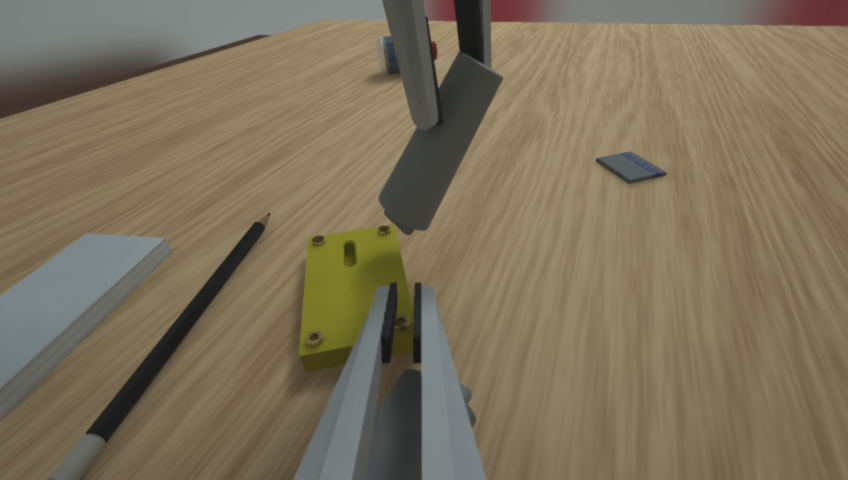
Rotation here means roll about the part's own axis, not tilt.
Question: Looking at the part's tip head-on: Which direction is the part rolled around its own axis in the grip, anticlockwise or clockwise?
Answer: Anticlockwise
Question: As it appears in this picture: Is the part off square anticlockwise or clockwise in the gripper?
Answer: Clockwise
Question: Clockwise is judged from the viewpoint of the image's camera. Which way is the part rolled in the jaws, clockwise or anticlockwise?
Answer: Clockwise
